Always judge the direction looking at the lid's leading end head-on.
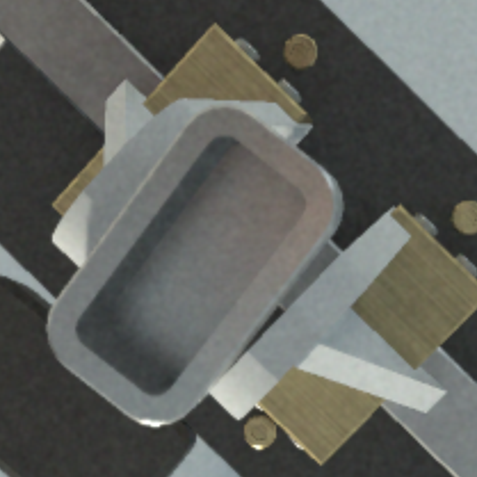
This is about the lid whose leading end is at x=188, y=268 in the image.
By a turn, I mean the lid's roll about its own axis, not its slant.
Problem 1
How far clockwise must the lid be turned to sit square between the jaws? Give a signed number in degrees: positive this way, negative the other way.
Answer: 6.0
